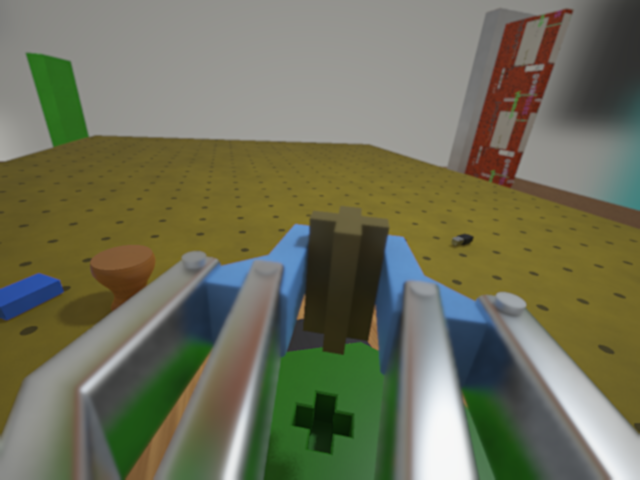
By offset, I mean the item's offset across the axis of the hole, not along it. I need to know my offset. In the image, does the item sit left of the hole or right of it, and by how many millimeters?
Right of it, 0.7 mm
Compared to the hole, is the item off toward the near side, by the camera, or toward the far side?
Toward the near side, 0.7 mm.
